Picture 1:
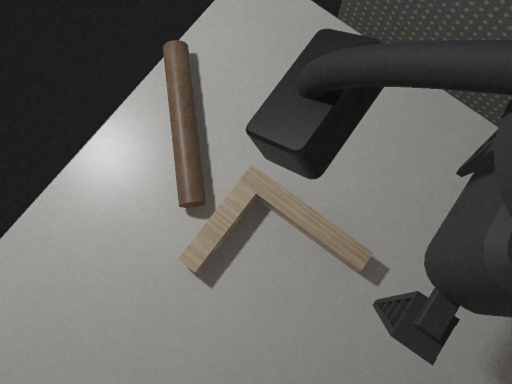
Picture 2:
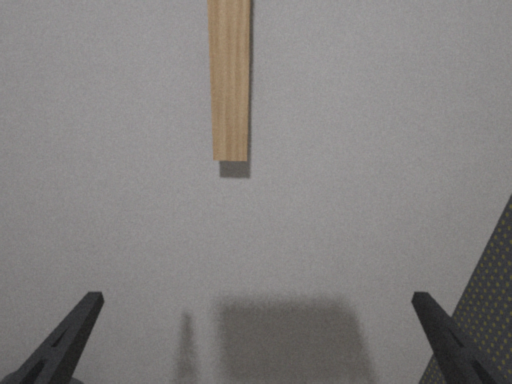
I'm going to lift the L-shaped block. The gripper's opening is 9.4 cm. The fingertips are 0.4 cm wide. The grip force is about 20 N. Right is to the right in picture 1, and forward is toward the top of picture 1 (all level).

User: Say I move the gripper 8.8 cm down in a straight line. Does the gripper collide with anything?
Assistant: No
